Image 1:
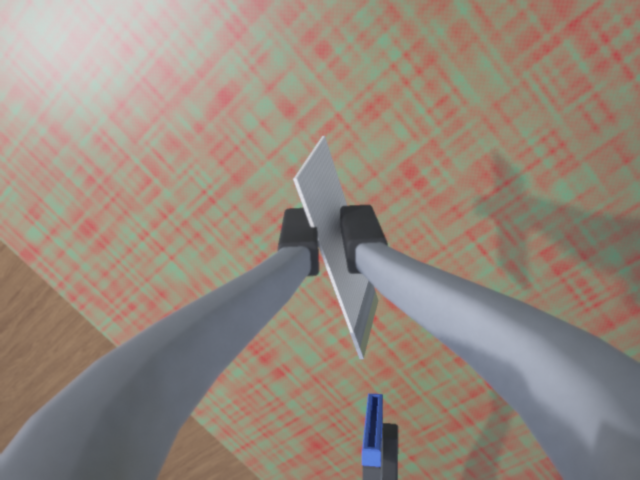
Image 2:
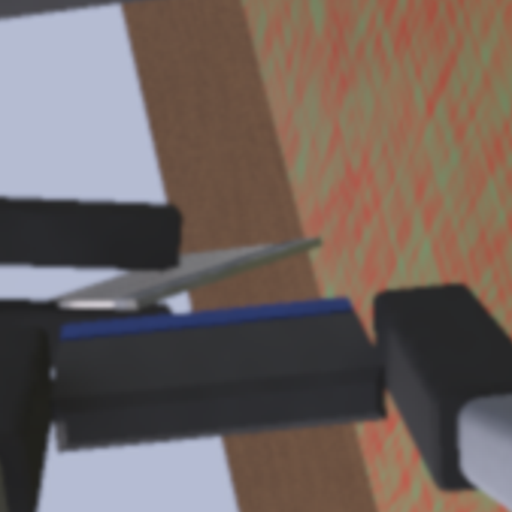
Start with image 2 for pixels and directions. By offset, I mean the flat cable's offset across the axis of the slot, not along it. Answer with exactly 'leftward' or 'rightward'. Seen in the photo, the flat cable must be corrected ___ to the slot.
leftward

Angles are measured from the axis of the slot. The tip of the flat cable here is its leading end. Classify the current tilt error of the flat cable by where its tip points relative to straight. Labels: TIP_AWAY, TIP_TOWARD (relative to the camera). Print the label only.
TIP_TOWARD

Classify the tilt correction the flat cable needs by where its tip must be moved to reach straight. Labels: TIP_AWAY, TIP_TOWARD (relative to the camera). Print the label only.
TIP_AWAY

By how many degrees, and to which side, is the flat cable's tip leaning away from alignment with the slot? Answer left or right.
19 degrees, right

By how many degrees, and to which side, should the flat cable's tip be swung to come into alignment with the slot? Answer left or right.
19 degrees, left

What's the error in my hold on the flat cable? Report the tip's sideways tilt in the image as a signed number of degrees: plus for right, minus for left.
19°

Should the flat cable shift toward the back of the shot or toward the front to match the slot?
Toward the front

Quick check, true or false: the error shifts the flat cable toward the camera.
False
